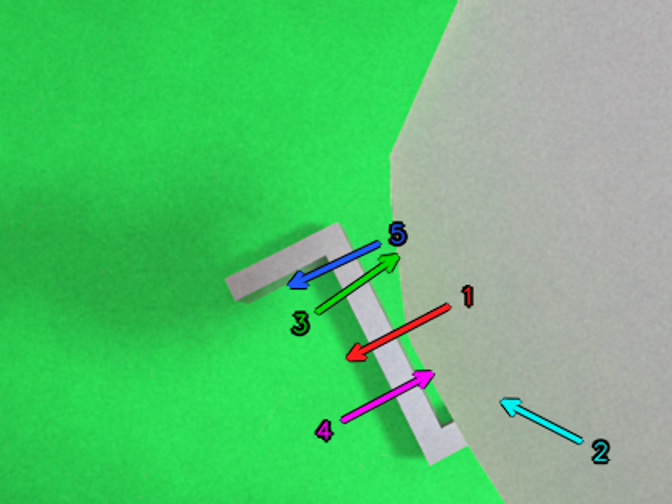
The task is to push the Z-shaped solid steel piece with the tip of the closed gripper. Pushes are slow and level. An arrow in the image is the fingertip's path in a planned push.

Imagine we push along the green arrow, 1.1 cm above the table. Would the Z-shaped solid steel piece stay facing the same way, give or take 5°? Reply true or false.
false
